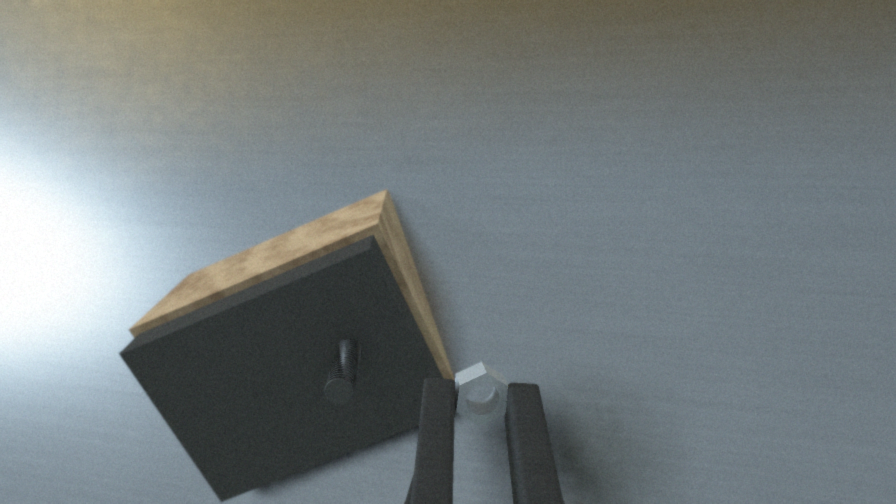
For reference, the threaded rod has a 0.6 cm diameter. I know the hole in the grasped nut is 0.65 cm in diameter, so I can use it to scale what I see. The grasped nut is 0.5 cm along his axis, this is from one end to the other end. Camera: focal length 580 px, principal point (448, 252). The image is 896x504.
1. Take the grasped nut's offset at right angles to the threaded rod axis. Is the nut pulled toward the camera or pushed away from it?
pulled

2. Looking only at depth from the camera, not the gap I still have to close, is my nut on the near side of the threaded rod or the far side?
It's on the near side.

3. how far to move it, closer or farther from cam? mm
farther, 2.3 mm

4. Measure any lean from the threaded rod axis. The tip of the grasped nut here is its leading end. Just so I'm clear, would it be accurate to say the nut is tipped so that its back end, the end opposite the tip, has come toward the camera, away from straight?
Yes

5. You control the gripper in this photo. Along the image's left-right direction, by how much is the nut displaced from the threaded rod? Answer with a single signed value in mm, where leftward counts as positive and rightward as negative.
-27.3 mm

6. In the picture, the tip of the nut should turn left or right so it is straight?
right

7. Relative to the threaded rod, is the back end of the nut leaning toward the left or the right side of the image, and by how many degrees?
Toward the right side, 5 degrees

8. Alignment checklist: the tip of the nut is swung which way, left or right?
left
